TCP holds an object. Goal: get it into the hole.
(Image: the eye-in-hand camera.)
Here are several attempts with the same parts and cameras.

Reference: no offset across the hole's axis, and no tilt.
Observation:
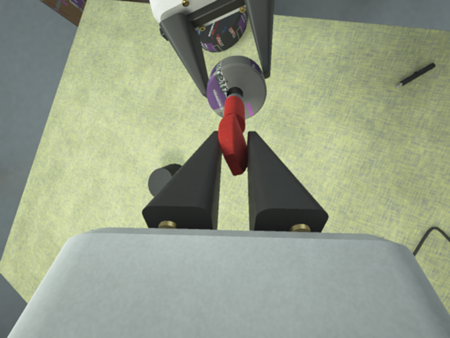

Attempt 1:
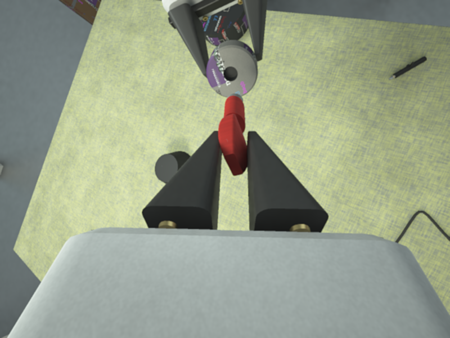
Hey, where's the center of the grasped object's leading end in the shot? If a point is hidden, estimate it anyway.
(234,101)

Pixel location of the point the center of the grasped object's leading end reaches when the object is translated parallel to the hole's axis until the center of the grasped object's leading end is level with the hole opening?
(237,75)

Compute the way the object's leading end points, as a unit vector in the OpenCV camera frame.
[0.04, -0.68, 0.73]

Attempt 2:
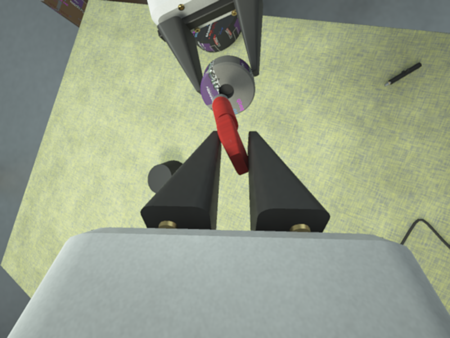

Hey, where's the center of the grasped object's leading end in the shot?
(220,102)

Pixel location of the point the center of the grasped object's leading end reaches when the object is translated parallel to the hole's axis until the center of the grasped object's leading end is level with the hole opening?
(222,86)

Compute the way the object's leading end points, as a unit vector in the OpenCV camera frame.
[-0.15, -0.67, 0.73]

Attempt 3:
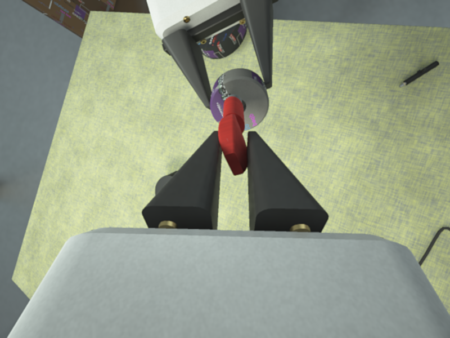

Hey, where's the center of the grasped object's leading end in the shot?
(233,102)

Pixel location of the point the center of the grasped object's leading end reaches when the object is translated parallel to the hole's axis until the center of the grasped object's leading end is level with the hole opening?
(233,97)

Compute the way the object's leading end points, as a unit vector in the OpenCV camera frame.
[0.02, -0.67, 0.74]

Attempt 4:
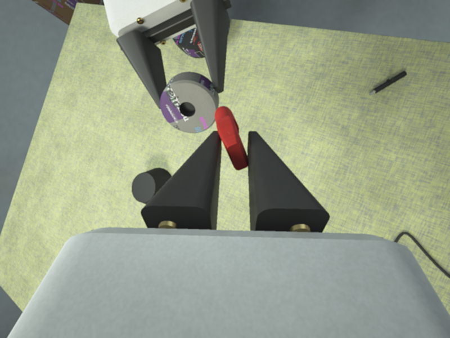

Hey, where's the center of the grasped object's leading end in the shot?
(223,113)

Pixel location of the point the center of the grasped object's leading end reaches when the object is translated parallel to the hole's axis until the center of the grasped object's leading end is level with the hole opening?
(223,108)

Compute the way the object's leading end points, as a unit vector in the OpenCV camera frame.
[-0.11, -0.52, 0.85]
